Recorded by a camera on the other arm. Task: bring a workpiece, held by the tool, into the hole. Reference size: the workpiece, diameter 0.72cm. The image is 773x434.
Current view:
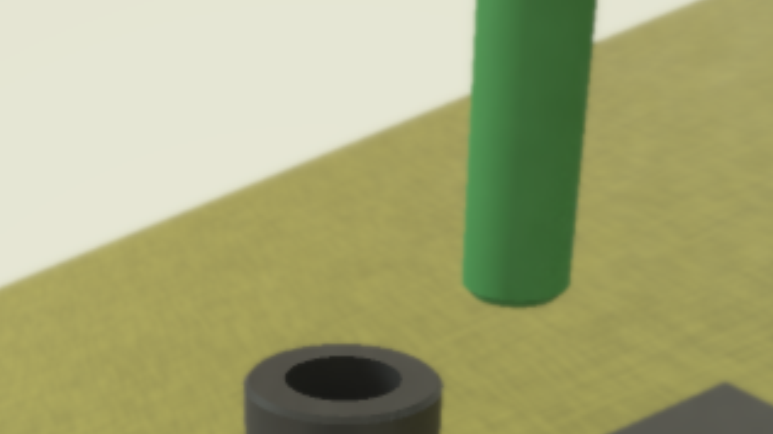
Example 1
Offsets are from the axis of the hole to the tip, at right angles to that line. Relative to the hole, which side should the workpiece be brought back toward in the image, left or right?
Left
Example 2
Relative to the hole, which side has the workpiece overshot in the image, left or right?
Right
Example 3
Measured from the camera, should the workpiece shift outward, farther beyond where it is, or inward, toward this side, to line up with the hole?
Inward
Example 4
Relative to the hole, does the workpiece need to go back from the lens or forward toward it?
Forward toward the lens, 1.5 mm.
